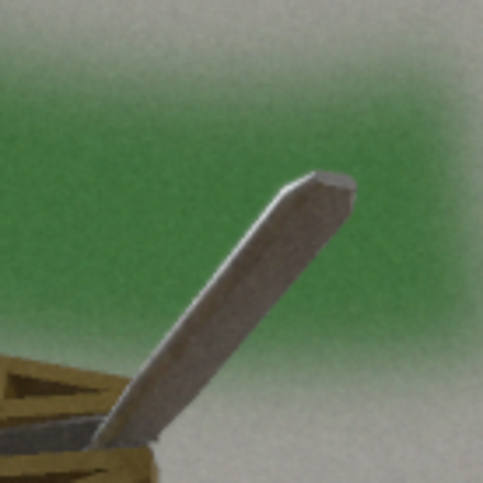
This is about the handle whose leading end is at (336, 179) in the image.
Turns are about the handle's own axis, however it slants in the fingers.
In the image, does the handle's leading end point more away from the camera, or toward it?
Toward

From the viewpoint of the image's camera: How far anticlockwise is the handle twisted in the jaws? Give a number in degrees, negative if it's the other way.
19
